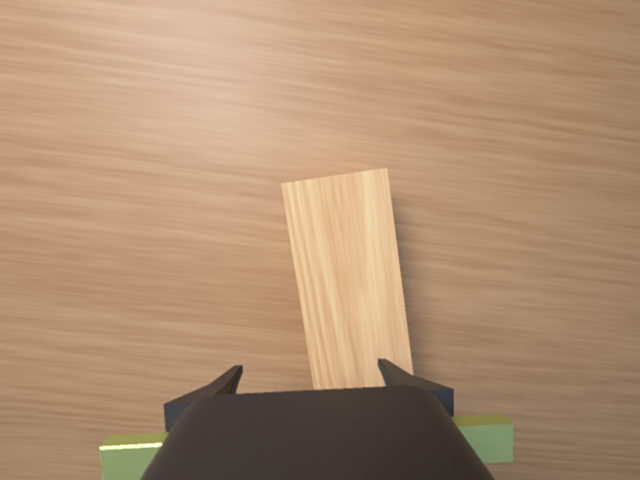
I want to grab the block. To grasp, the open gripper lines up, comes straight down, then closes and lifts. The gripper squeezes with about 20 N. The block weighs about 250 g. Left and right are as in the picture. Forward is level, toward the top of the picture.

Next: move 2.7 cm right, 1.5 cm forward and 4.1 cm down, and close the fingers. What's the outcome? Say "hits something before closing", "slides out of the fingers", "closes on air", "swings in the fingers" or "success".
success

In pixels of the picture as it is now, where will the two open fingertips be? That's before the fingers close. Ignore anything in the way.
(297, 313) and (403, 309)

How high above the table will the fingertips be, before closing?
1.9 cm
